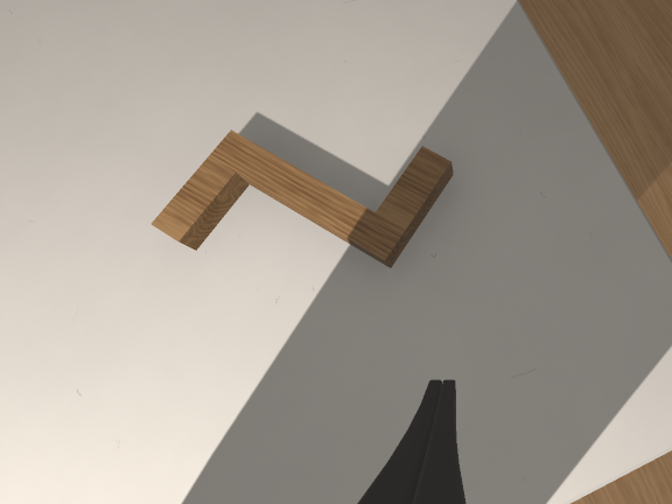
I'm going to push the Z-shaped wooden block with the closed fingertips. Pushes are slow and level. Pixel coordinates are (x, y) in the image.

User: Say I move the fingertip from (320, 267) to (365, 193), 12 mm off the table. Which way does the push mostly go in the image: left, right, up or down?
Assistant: up

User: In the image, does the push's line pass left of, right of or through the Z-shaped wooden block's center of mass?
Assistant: Right of it

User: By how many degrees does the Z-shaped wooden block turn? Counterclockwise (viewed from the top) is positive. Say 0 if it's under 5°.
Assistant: 24
